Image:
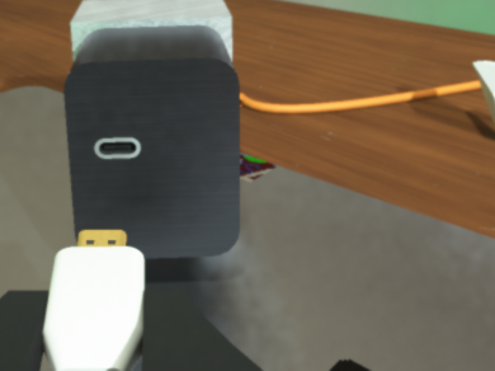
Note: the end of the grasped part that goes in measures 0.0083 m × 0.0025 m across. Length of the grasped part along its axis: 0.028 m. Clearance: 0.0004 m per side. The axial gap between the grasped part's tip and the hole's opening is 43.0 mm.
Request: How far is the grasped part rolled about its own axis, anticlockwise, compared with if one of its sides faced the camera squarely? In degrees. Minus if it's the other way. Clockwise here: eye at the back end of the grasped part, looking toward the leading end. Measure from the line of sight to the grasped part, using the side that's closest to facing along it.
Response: 6
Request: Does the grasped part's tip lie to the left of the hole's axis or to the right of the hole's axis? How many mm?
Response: Left, 1 mm
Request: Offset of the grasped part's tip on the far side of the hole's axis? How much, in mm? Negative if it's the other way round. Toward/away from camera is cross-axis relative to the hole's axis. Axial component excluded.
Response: -3
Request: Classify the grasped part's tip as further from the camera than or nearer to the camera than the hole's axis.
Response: Nearer
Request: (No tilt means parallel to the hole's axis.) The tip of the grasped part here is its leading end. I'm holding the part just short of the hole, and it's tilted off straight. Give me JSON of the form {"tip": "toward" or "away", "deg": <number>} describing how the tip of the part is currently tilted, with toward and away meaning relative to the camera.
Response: {"tip": "toward", "deg": 10}
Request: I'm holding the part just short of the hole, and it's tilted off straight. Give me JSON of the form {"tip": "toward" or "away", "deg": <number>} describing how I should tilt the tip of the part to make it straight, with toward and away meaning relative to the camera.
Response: {"tip": "away", "deg": 10}
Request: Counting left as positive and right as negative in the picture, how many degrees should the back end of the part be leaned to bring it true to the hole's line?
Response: 2°
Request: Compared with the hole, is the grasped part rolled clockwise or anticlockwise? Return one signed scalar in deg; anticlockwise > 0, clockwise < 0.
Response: -2
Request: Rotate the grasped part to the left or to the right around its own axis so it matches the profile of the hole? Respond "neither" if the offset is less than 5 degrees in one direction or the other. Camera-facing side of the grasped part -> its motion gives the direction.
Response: neither
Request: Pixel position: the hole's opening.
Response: [117, 148]
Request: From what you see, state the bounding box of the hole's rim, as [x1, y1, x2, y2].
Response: [98, 141, 136, 154]
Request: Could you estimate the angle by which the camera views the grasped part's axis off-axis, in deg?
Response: 42 degrees
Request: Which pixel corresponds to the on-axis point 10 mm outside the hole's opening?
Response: [115, 166]
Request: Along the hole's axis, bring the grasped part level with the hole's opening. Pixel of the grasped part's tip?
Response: [116, 137]
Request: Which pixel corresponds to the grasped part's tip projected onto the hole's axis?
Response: [103, 248]
